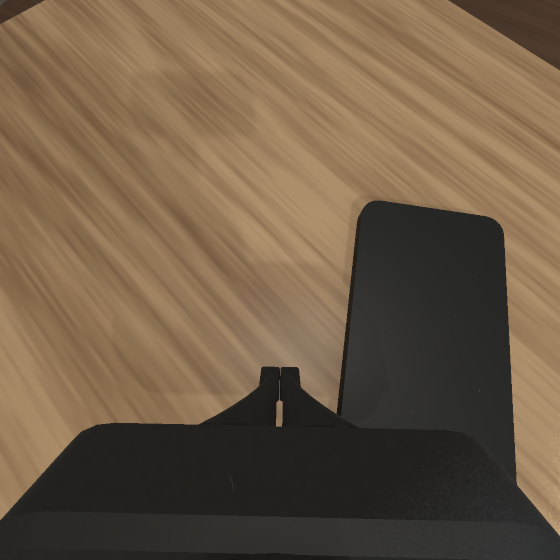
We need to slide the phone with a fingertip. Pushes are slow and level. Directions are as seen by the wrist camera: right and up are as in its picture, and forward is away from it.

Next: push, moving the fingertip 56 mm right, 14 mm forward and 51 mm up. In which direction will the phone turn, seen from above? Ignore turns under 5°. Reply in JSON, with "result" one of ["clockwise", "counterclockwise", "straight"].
{"result": "clockwise"}
